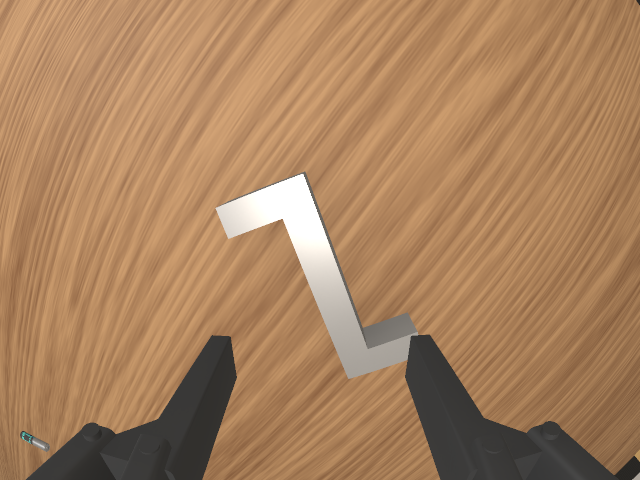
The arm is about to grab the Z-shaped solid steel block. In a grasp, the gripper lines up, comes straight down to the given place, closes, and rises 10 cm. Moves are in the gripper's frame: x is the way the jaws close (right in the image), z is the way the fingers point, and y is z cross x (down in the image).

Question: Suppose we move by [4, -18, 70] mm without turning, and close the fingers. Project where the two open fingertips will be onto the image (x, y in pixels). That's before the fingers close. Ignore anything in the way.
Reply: [271, 246] and [385, 245]

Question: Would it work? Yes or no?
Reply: Yes

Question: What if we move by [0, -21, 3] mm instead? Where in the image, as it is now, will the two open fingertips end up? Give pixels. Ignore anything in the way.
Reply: [228, 297] and [412, 296]

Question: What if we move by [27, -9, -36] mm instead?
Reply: [312, 421] and [539, 395]

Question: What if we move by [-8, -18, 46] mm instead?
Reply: [236, 261] and [367, 261]

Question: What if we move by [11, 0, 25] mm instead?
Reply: [274, 323] and [419, 321]
